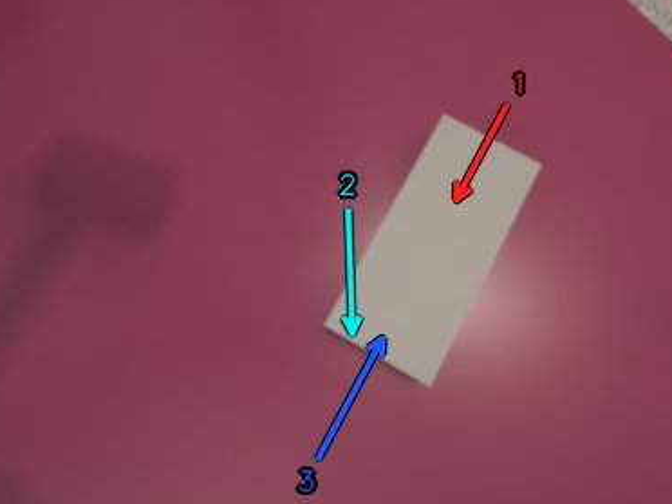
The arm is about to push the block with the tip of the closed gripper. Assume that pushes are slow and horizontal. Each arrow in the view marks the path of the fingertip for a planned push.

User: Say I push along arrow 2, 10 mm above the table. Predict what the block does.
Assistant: It slides, and turns counterclockwise by about 10° (seen from above).
